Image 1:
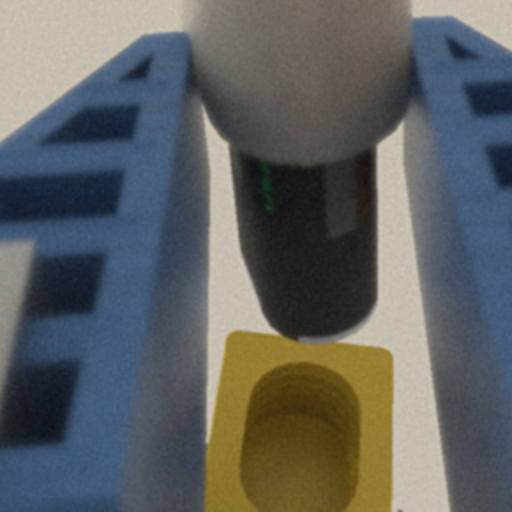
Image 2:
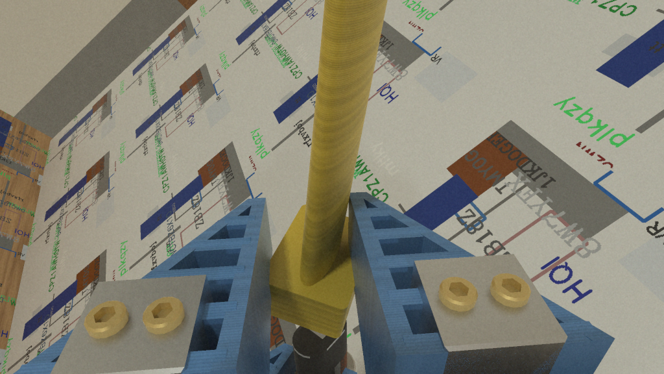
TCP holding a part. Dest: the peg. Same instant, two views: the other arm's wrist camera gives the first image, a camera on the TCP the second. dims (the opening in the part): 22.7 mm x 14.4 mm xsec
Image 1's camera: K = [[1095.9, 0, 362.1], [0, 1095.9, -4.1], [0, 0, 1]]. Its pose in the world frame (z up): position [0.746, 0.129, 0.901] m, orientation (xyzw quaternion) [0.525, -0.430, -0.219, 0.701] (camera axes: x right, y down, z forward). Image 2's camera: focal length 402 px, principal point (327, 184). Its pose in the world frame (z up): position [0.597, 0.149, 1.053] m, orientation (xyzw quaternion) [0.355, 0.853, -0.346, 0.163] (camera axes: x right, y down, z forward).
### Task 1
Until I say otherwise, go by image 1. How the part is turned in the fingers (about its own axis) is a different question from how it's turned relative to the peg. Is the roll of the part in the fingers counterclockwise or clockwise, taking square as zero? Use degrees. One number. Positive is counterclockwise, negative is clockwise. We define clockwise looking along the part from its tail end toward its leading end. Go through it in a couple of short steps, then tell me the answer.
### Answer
Across its leading end, its midline runs from (210, 428) to (393, 449)
Square in the fingers, that would run from (222, 398) to (385, 480)
So it's rolled about 23° clockwise
Answer: -23
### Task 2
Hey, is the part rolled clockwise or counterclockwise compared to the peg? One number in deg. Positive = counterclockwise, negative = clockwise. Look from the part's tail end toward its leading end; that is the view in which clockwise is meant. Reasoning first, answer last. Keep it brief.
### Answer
Across its leading end, its midline runs from (210, 428) to (393, 449)
Matched to the peg, that would run from (212, 460) to (386, 418)
So it's rolled about 22° counterclockwise
Answer: 22
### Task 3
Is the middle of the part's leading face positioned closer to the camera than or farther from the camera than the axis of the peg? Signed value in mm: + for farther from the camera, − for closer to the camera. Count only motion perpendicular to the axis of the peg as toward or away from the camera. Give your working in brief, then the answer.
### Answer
Image 1: leading end at (302, 438), peg at (307, 280)
Image 2: leading end at (317, 280), peg at (319, 326)
Let g be the gap along the axis, d the offset away from image 1's camera, and s the offset to the right in image 1
s ≈ -1.9 mm
In image 1 it looks 18.8 mm out along the axis: 0.66 g - 0.75 d - 0.01 s = 18.8
In image 2 it looks 12.4 mm out along the axis: 0.58 g + 0.7 d + 0.41 s = 12.4
Solving: g = 25.7 mm, d = -2.4 mm
Answer: -2.4
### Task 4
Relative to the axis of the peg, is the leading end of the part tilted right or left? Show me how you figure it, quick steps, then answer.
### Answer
Leading end at (302, 438)
10 mm back along its center line: (293, 486)
If it were straight, that would be at (305, 485)
The difference has a component of 12.4 px left
At about 7.86 px/mm, that's 12.4 / 7.86 = 1.6 mm
Its tail end leans asin(1.6 / 10) = 9° that way, so its leading end points right
Answer: Right
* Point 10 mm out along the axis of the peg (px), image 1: (311, 338)
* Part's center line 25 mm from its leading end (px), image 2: (326, 218)
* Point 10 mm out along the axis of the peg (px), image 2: (318, 306)
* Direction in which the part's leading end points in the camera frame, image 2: [-0.11, 0.77, 0.63]
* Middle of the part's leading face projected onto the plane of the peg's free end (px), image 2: (321, 334)
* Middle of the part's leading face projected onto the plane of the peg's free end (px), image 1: (291, 299)
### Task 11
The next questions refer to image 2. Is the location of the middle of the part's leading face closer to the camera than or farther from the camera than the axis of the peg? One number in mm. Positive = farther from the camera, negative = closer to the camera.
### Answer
-3.1
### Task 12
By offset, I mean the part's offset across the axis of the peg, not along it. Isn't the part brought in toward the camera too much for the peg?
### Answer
Yes
